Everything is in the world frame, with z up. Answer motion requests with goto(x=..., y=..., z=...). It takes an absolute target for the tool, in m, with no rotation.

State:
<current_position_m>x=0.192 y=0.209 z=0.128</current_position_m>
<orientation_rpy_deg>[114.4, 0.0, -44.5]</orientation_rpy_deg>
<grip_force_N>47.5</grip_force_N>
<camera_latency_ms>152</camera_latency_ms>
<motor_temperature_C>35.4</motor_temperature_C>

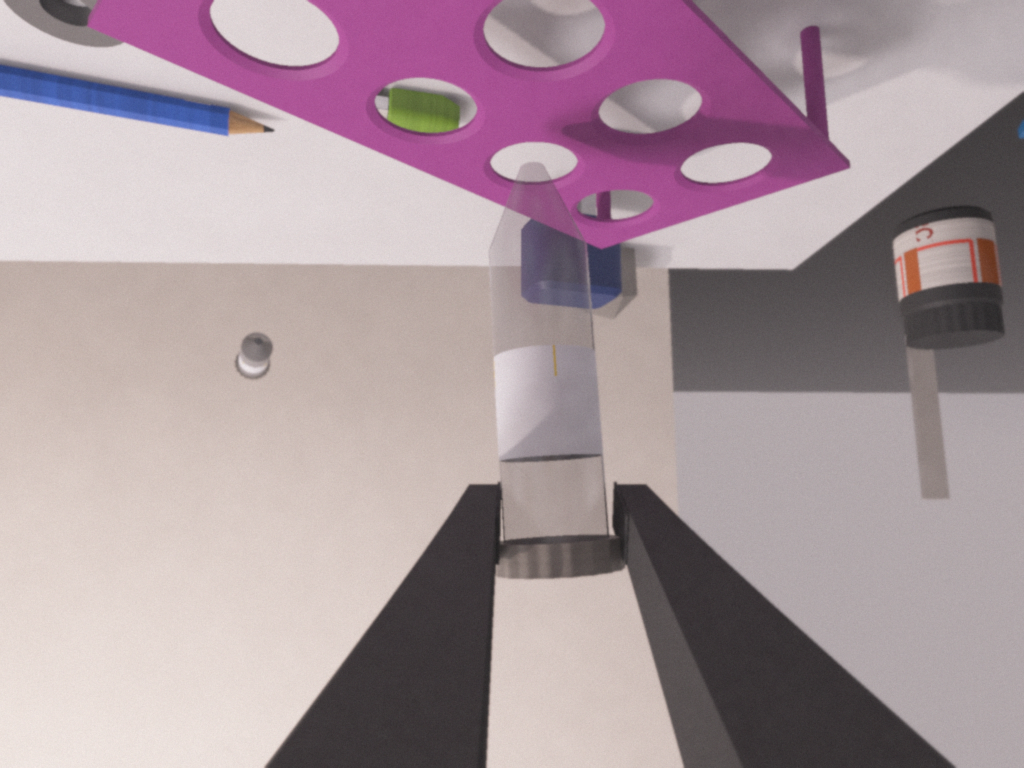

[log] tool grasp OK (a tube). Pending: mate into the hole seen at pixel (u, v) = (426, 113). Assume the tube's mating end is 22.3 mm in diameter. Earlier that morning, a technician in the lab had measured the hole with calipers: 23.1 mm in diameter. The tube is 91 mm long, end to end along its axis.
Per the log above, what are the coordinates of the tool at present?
x=0.192 y=0.209 z=0.128
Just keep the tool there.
goto(x=0.192, y=0.209, z=0.128)
